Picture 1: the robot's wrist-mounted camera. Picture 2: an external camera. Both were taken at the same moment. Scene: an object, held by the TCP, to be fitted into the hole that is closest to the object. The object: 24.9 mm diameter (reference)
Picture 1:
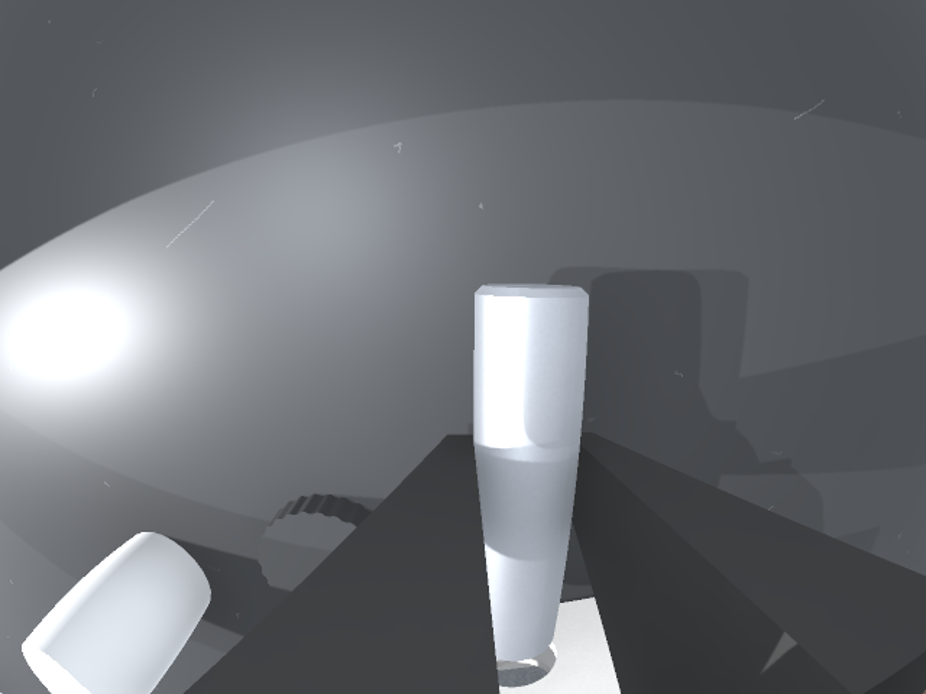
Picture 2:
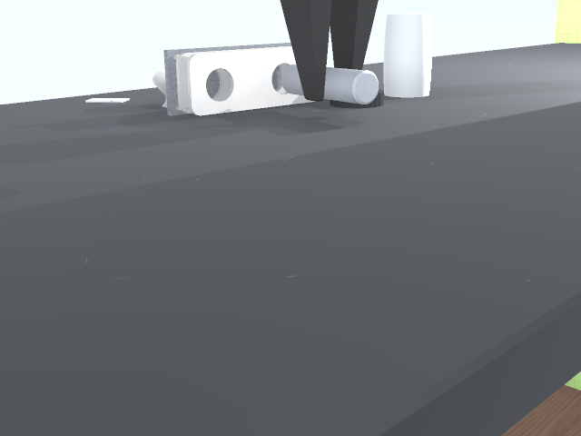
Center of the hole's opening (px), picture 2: (284, 78)
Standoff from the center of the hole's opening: 11.6 mm
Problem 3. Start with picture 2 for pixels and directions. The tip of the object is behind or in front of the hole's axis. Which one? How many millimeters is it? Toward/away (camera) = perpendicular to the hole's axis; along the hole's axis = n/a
0.0 mm
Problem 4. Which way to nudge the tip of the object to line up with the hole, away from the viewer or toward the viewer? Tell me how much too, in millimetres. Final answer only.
0.0 mm
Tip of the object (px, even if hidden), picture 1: (512, 634)
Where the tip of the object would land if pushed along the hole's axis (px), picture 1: (514, 657)
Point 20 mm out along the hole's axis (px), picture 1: (511, 614)
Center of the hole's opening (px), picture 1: (514, 655)
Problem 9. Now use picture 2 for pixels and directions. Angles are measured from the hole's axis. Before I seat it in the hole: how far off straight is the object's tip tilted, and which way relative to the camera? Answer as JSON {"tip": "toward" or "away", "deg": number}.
{"tip": "away", "deg": 6}
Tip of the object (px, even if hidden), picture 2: (292, 79)
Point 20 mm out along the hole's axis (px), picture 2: (298, 80)
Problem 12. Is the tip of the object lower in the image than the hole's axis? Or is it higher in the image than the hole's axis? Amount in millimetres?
Higher, 0.7 mm
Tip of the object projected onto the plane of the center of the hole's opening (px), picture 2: (284, 78)
